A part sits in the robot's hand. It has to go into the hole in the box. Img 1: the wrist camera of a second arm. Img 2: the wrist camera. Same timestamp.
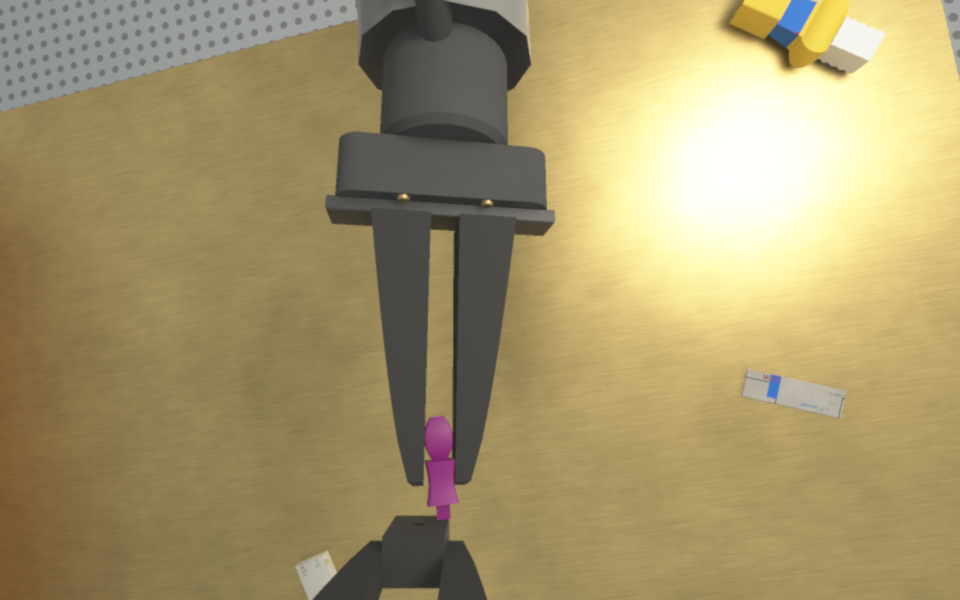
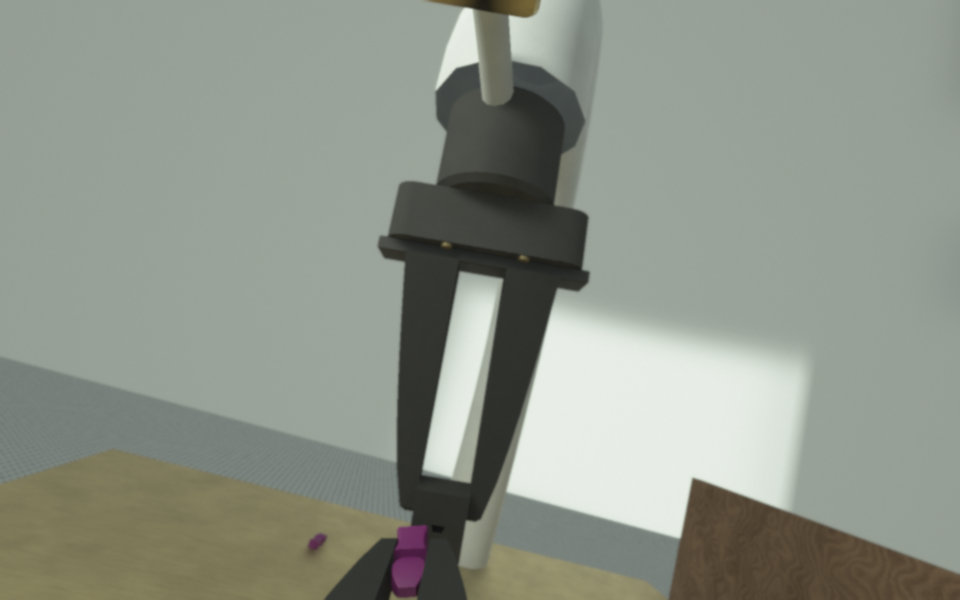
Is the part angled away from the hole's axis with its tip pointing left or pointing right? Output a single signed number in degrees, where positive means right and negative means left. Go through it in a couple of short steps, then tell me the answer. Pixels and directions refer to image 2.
Tip at (413, 530)
30 mm back along its center line: (408, 578)
If it were straight, that would be at (400, 574)
The difference has a component of 8.5 px right
At about 3.13 px/mm, that's 8.5 / 3.13 = 2.7 mm
Its back end leans asin(2.7 / 30) = 5° that way, so its tip points left
Final answer: -5

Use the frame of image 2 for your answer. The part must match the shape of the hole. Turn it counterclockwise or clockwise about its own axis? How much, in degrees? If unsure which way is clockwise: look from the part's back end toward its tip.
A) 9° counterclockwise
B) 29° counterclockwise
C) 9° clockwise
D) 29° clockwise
C

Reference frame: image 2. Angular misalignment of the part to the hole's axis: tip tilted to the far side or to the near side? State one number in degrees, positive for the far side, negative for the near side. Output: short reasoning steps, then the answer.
Tip at (413, 530)
30 mm back along its center line: (408, 578)
If it were straight, that would be at (400, 574)
The difference has a component of 2.5 px to the far side
At about 3.17 px/mm, that's 2.5 / 3.17 = 0.8 mm
Its back end leans asin(0.8 / 30) = 2° that way, so its tip points to the near side
Final answer: -2
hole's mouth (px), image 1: (418, 524)
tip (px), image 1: (443, 518)
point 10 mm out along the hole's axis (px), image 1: (419, 495)
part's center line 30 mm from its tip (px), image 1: (437, 434)
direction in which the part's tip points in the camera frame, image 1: [0.09, 0.97, -0.22]
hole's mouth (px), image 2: (437, 529)
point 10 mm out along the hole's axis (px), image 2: (435, 542)
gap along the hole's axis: 1.6 mm
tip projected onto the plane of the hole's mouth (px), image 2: (414, 528)
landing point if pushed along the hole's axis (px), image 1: (443, 523)

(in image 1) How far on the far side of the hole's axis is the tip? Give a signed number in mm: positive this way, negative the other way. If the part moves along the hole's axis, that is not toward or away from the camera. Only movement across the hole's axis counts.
+0.2

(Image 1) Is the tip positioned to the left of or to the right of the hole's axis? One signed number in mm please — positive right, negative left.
+9.2
